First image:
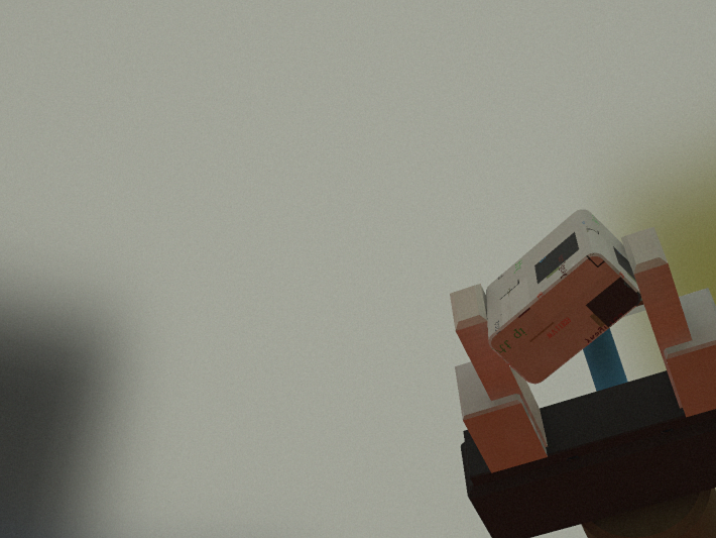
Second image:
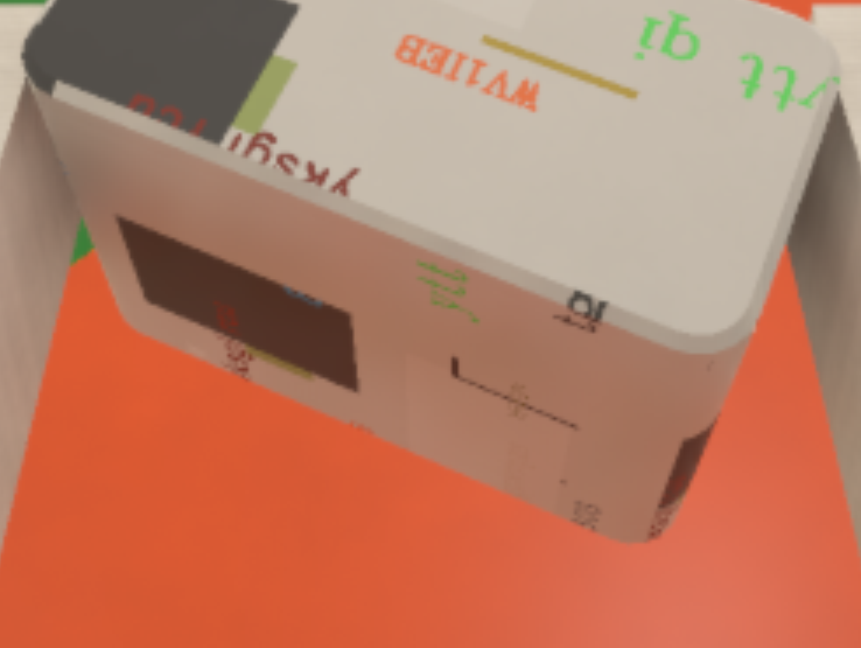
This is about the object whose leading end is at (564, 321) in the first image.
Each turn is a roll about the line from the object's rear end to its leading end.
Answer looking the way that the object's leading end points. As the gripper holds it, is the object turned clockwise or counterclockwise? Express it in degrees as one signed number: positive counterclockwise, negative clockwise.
-24
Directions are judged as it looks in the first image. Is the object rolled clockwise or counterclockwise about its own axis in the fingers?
Counterclockwise
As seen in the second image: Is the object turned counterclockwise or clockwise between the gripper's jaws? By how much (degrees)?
24° clockwise
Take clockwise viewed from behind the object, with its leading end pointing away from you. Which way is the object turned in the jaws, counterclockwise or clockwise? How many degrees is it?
24° clockwise
